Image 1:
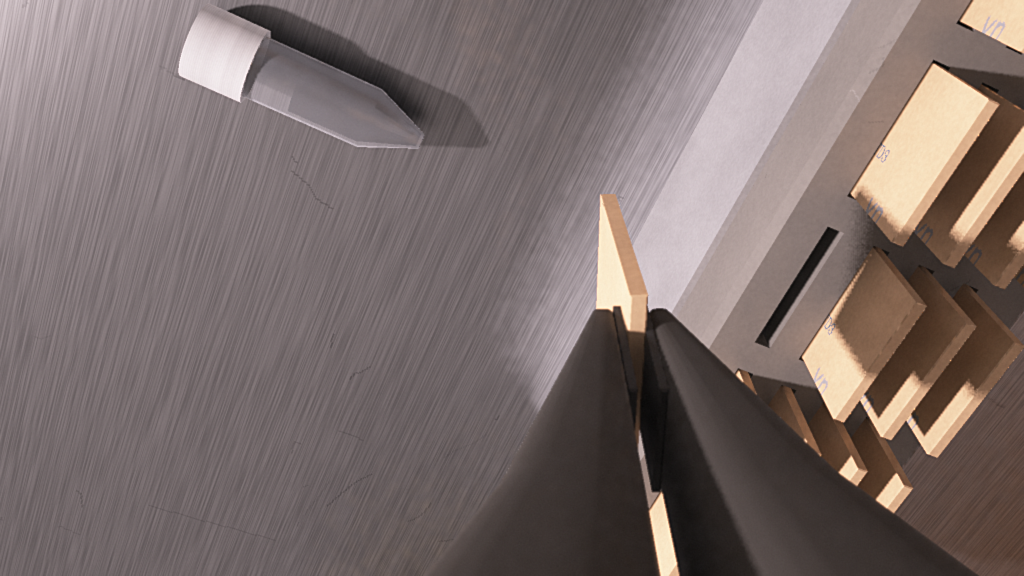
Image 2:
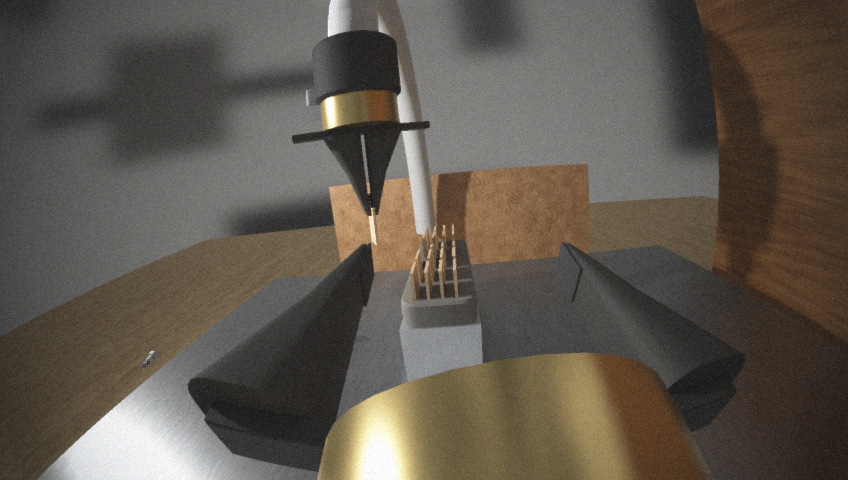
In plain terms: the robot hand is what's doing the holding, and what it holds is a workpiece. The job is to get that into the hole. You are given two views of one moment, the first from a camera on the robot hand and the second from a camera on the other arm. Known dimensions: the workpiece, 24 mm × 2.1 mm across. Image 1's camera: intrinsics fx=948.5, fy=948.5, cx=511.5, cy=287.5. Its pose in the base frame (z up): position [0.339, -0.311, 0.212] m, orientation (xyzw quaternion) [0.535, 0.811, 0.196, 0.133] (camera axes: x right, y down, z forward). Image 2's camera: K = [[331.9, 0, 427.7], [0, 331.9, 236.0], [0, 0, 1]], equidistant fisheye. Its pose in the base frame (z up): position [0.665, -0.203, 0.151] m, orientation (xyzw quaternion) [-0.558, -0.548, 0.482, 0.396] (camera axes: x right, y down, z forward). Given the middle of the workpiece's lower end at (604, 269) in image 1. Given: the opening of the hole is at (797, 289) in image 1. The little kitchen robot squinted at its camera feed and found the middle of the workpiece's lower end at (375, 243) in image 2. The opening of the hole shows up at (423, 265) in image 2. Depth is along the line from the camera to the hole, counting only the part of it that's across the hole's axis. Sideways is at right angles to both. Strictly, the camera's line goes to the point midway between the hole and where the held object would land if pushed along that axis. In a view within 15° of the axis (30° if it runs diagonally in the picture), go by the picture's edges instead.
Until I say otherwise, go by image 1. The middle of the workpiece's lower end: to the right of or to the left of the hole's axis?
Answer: Left

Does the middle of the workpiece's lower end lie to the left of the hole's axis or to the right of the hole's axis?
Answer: Left

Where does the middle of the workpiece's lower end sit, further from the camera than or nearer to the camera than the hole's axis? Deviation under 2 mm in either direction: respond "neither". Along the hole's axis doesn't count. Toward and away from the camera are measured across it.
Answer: Nearer

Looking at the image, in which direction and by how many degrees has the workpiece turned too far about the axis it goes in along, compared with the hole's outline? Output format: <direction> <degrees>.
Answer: counterclockwise 23

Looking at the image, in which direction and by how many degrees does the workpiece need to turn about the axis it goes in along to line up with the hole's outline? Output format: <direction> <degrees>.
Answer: clockwise 23
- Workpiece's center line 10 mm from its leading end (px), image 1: (612, 300)
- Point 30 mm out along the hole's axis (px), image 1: (850, 382)
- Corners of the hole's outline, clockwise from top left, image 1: (827, 226), (844, 233), (769, 348), (754, 342)
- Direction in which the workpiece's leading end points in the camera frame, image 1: [-0.02, -0.45, 0.89]
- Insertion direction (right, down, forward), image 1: [0.00, -0.46, 0.89]
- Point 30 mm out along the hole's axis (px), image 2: (419, 231)
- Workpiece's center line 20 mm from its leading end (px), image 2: (372, 220)
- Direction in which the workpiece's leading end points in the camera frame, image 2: [0.09, 0.98, 0.20]
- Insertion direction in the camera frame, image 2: [0.10, 0.97, 0.22]
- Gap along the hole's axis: 23.3 mm
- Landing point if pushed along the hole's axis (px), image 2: (379, 268)
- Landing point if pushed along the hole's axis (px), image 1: (593, 208)

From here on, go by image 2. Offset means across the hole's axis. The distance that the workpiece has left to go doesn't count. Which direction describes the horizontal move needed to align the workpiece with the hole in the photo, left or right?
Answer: Right

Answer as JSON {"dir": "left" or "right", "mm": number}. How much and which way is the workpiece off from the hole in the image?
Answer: {"dir": "left", "mm": 39.3}
